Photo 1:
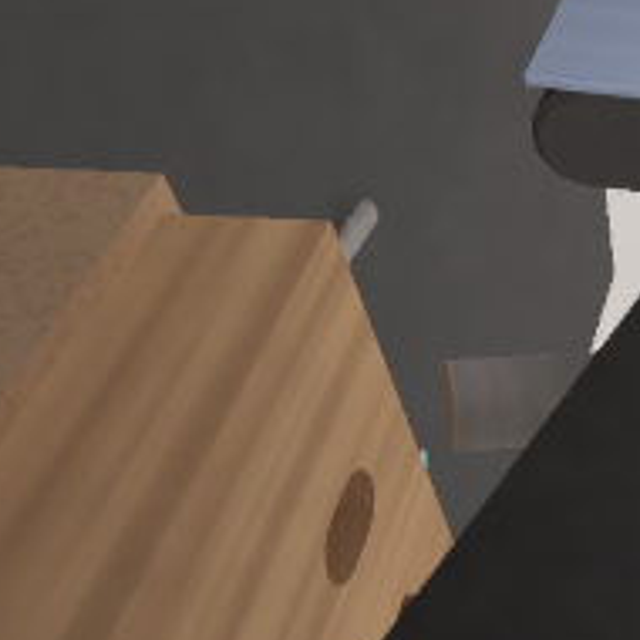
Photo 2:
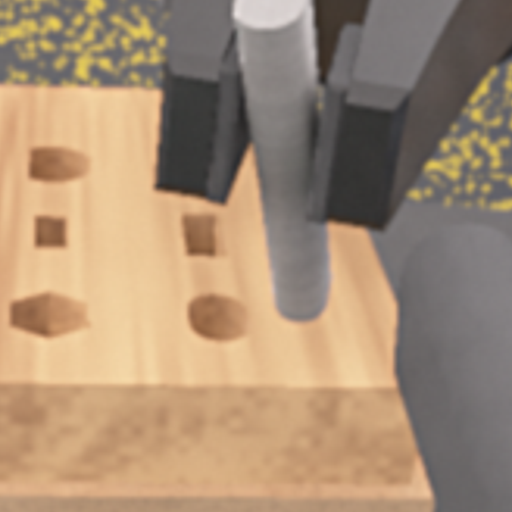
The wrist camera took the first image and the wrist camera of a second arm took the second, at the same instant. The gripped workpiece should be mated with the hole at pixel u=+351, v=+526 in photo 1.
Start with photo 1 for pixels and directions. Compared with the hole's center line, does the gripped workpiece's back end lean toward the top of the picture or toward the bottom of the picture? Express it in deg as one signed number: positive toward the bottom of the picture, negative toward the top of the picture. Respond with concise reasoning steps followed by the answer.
Tip at [449, 405]
10 mm back along its center line: [568, 396]
If it were straight, that would be at [567, 411]
The difference has a component of 17.5 px toward the top of the picture
At about 11.68 px/mm, that's 17.5 / 11.68 = 1.5 mm
Its back end leans asin(1.5 / 10) = 9° that way, so its tip points toward the bottom of the picture
Final answer: -9
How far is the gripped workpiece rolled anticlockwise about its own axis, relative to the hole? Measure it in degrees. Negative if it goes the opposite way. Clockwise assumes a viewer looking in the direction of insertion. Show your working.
Across its tip, its midline runs from [449, 375] to [449, 435]
Matched to the hole, that would run from [450, 381] to [448, 428]
So it's rolled about 17° clockwise
Final answer: -17
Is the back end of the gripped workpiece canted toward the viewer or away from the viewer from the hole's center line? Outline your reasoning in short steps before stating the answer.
If it were straight, the gripped workpiece would be seen about 71° from end-on
It's seen about 94° from end-on
Its back end leans 94 - 71 = 23° away from the viewer, so its tip points toward the viewer
Final answer: away
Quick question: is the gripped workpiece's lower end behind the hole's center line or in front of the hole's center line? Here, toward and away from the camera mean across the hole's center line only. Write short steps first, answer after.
Photo 1: tip at [449, 405], hole at [351, 526]
Photo 2: tip at [303, 289], hole at [218, 317]
Let g be the gap along the axis, d the offset away from photo 1's camera, and s the offset downward in photo 1
s ≈ -10.6 mm
In photo 1 it looks 6.5 mm out along the axis: 0.92 g + 0.39 d + 0.02 s = 6.5
In photo 2 it looks 3.9 mm out along the axis: 0.84 g - 0.38 d + 0.38 s = 3.9
Solving: g = 8.3 mm, d = -2.4 mm
Final answer: in front
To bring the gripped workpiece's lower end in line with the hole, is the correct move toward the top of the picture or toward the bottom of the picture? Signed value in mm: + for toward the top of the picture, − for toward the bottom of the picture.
-10.6
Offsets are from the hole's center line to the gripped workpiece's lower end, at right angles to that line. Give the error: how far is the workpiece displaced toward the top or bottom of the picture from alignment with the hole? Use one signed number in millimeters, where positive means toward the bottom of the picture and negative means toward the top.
-10.6 mm
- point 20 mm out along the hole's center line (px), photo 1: [583, 538]
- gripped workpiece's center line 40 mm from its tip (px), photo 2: [274, 19]
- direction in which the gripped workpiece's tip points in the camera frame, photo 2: [0.16, 0.63, 0.76]
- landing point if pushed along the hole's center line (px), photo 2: [295, 351]
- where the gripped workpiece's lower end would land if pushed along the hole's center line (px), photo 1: [351, 401]
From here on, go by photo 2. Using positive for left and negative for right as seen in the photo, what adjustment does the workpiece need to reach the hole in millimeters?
+9.4 mm
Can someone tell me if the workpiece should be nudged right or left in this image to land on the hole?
It should be nudged left.
